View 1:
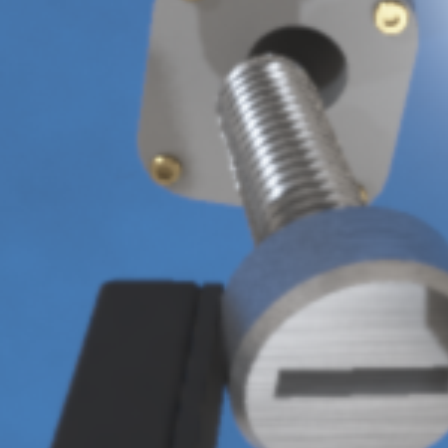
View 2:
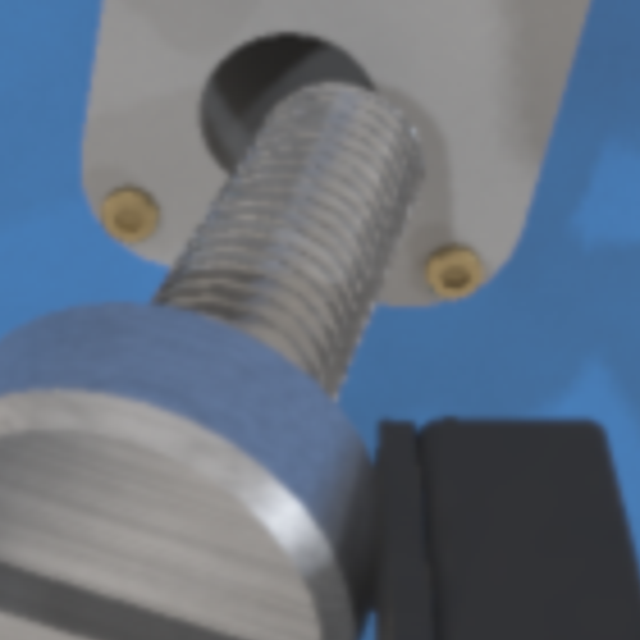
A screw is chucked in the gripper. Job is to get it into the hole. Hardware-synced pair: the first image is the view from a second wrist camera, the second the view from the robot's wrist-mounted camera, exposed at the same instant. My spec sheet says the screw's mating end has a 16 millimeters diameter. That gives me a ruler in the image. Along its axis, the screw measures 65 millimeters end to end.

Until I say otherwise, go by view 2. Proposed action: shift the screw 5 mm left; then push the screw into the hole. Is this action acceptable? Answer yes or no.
No. Tilt the screw's rear end 13.2 degrees right, pivoting on its leading end. Then make that move, and guide it straight in.
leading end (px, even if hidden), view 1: (264, 97)
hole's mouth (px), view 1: (296, 72)
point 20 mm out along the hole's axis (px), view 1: (292, 133)
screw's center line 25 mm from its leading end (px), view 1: (295, 183)
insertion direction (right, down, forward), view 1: [0.01, -0.42, 0.91]
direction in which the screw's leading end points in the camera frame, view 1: [-0.22, -0.43, 0.87]
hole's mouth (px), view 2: (289, 117)
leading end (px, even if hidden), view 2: (341, 160)
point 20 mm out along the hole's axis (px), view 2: (285, 220)
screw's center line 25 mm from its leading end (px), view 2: (271, 294)
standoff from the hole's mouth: 9 mm
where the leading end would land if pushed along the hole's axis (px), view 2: (341, 118)
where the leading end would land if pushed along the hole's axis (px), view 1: (267, 72)
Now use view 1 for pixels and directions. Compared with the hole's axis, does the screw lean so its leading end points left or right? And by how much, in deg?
13.3 degrees left
